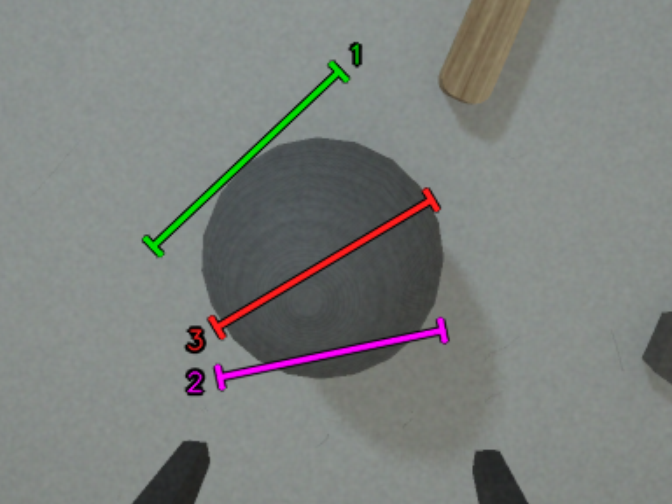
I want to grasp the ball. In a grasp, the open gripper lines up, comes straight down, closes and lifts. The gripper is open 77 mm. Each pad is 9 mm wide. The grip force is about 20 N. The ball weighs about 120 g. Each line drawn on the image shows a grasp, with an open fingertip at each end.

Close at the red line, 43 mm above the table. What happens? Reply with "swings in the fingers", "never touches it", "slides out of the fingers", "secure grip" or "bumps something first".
secure grip
